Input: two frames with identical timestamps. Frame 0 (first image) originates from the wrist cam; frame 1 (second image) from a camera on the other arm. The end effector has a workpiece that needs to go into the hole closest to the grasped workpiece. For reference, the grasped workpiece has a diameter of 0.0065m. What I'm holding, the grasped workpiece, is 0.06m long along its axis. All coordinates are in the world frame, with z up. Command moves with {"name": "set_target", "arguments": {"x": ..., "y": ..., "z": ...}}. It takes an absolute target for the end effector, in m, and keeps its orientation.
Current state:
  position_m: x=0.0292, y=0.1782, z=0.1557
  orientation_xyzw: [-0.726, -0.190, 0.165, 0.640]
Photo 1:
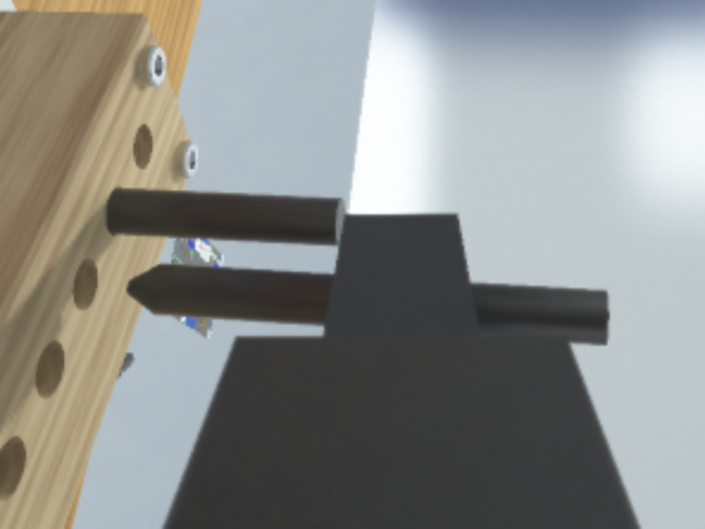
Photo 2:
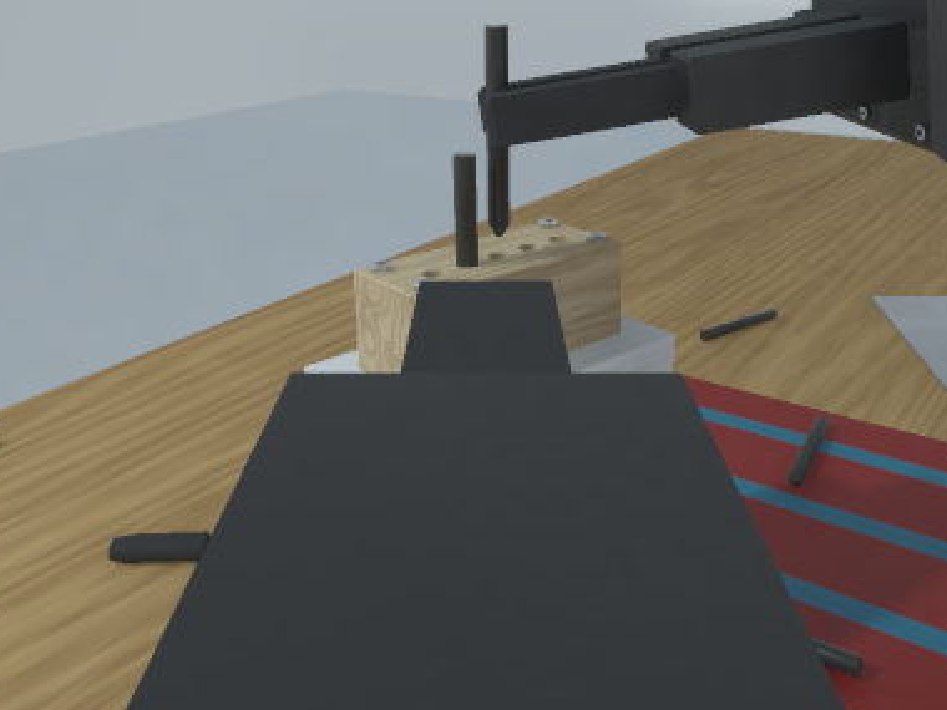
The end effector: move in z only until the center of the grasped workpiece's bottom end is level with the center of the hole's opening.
{"name": "set_target", "arguments": {"x": 0.0292, "y": 0.1782, "z": 0.1496}}

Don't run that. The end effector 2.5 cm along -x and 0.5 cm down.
{"name": "set_target", "arguments": {"x": 0.0042, "y": 0.1782, "z": 0.1507}}
